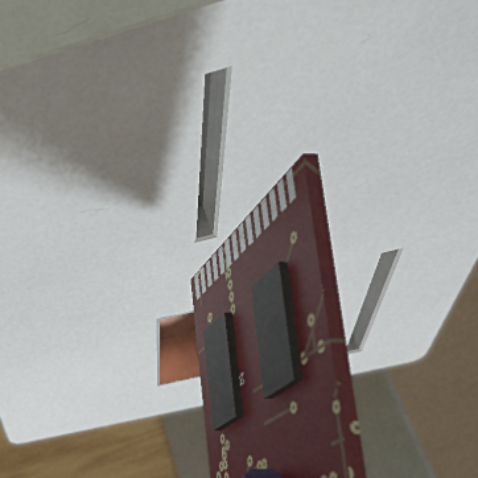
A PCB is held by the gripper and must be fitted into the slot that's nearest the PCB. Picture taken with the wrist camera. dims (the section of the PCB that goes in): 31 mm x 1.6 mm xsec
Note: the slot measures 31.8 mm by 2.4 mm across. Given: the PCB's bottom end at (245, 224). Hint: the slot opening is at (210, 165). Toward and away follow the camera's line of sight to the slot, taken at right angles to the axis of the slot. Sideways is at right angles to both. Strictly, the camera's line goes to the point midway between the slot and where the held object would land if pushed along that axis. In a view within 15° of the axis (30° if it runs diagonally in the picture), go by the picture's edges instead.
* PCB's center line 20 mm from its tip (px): (263, 377)
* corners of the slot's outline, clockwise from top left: (206, 76), (228, 69), (214, 236), (196, 240)
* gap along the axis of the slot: 12.0 mm
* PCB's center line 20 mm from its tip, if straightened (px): (299, 360)
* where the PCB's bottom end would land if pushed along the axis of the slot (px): (217, 153)
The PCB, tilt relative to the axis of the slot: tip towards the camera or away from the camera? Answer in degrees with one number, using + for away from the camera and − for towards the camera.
-7
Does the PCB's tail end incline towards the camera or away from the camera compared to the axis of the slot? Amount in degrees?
7 degrees away
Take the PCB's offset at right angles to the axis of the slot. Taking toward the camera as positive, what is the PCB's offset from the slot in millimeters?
1.7 mm
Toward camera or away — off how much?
1.7 mm toward the camera.
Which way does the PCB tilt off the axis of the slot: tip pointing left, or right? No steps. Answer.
right
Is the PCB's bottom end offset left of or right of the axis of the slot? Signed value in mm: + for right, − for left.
+1.2
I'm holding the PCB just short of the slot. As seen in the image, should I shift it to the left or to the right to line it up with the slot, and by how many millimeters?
To the left, 1.2 mm
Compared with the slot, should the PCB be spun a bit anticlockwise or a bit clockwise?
anticlockwise
